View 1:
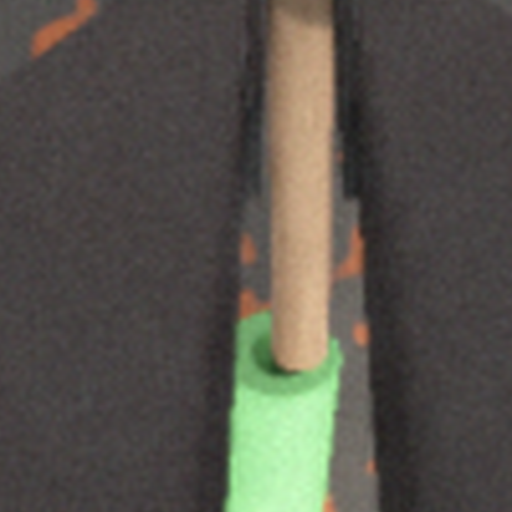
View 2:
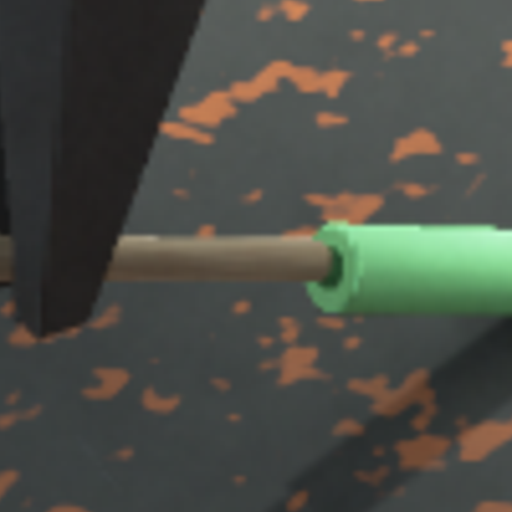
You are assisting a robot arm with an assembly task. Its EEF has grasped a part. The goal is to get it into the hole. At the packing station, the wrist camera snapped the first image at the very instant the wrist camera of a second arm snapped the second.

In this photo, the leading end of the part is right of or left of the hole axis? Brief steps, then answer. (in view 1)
Leading end at (300, 350), hole at (281, 352)
Gap along the axis ≈ 0.3 mm
Pushed straight in, it lands at (299, 352)
Its miss has a component of 18.5 px right
Scale that way ≈ 11.85 px/mm
Offset = 18.5 / 11.85 = 1.6 mm
Answer: Right

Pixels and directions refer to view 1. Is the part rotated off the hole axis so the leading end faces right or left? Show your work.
Leading end at (300, 350)
30 mm back along its center line: (300, 88)
If it were straight, that would be at (326, 81)
The difference has a component of 25.0 px left
At about 13.28 px/mm, that's 25.0 / 13.28 = 1.9 mm
Its back end leans asin(1.9 / 30) = 4° that way, so its leading end points right
Answer: Right
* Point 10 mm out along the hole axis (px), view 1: (288, 269)
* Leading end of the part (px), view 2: (319, 260)
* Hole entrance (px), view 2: (329, 268)
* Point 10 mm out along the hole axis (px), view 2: (256, 266)
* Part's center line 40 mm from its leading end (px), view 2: (24, 258)
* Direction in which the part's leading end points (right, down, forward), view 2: [0.68, -0.07, 0.73]
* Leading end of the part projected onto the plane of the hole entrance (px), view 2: (321, 260)

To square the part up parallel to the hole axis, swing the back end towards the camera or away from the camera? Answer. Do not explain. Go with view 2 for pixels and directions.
Away

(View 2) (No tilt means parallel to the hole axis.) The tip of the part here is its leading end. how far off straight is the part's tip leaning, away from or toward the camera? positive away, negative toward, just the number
+4°

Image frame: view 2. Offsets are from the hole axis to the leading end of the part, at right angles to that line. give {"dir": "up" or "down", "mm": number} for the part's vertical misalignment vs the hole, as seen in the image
{"dir": "up", "mm": 0.8}

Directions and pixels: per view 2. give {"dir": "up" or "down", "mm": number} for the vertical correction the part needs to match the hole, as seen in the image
{"dir": "down", "mm": 0.8}

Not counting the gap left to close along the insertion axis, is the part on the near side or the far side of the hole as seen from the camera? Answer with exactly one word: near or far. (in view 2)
far
